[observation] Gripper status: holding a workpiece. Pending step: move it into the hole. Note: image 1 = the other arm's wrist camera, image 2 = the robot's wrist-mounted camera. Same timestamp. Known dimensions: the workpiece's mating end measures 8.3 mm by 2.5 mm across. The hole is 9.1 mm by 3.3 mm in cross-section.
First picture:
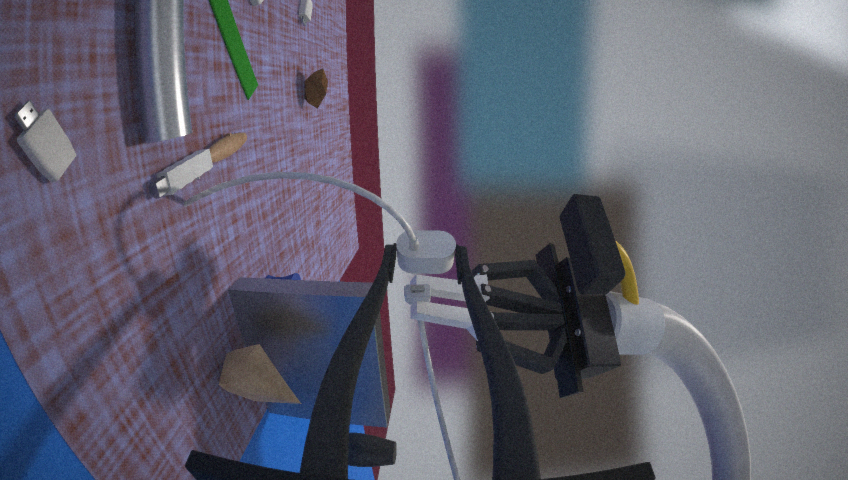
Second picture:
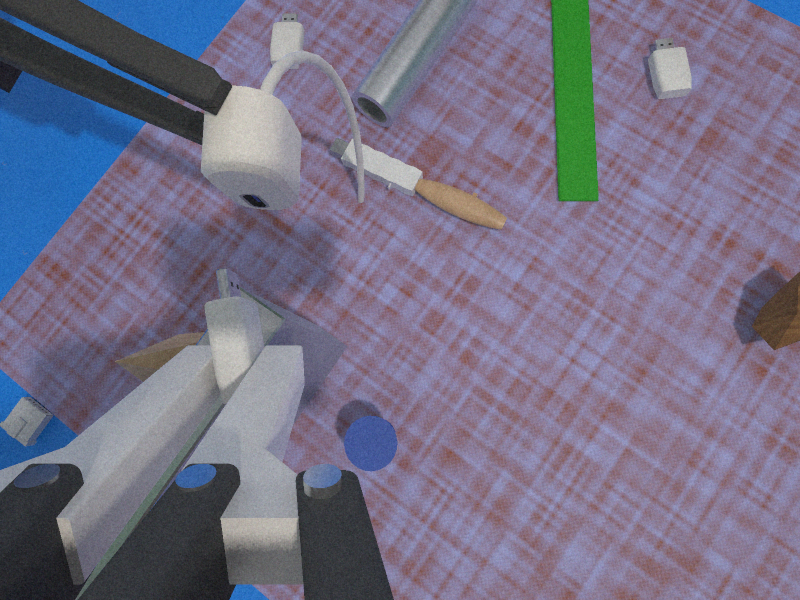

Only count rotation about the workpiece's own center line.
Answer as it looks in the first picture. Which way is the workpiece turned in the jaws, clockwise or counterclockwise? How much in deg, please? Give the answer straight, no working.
0°
